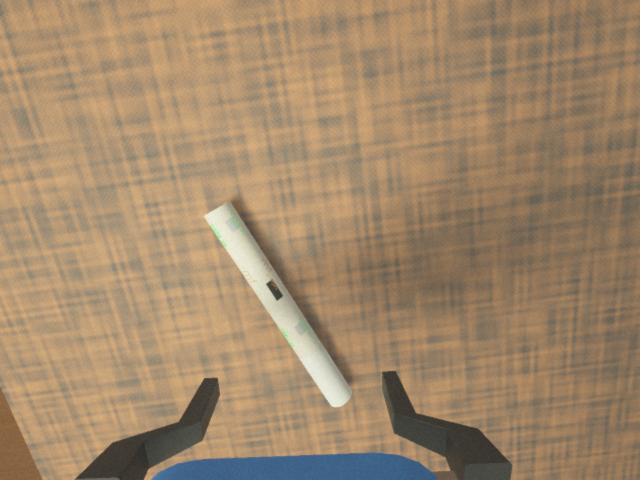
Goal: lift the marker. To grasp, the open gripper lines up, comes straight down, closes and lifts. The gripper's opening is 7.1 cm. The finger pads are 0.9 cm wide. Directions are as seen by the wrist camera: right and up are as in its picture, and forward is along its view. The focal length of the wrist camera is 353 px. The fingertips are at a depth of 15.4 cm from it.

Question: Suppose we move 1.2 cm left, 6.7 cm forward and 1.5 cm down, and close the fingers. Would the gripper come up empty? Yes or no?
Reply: No

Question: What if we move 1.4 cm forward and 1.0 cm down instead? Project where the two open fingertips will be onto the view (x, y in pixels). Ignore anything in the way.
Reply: (227, 395) and (376, 390)

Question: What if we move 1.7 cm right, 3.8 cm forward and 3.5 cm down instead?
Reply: (270, 421) and (401, 416)

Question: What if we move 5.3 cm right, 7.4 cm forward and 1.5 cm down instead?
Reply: (333, 362) and (443, 358)

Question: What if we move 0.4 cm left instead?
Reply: (210, 386) and (373, 380)

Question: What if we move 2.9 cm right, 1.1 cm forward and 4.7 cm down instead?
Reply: (288, 478) and (440, 472)

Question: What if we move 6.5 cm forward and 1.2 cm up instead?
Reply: (249, 324) and (363, 320)

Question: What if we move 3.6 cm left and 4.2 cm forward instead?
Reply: (175, 355) and (303, 350)

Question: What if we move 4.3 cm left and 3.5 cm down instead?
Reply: (119, 467) and (282, 461)
